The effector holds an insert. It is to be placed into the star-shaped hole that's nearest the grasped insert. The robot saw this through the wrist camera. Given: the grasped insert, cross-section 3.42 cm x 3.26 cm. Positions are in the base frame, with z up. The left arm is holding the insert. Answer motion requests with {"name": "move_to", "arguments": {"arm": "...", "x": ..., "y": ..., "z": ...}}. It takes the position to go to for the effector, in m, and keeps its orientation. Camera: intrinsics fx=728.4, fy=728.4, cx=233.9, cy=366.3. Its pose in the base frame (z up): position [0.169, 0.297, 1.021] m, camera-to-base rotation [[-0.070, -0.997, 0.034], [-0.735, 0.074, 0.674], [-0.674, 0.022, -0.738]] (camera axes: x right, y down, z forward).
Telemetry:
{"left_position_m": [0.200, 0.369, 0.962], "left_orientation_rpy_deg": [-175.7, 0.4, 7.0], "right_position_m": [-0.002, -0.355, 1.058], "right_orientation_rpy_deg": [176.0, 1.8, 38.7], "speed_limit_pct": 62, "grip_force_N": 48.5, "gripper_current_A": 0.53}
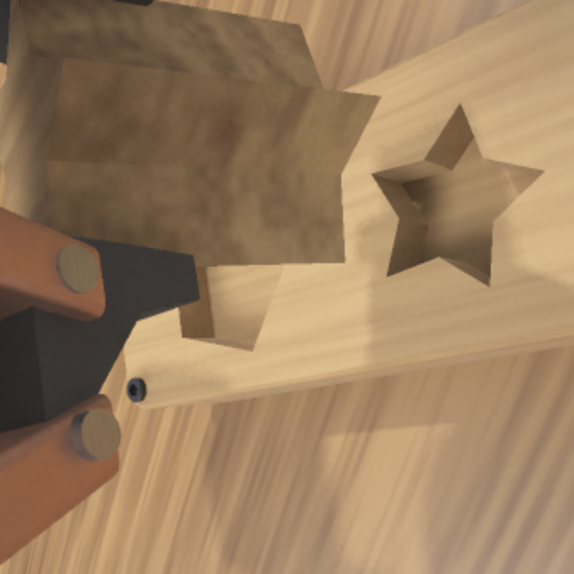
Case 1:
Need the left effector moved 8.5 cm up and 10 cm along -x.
{"name": "move_to", "arguments": {"arm": "left", "x": 0.100, "y": 0.369, "z": 1.047}}
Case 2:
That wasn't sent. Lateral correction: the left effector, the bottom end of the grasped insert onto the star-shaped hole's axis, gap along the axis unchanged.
{"name": "move_to", "arguments": {"arm": "left", "x": 0.200, "y": 0.369, "z": 0.962}}
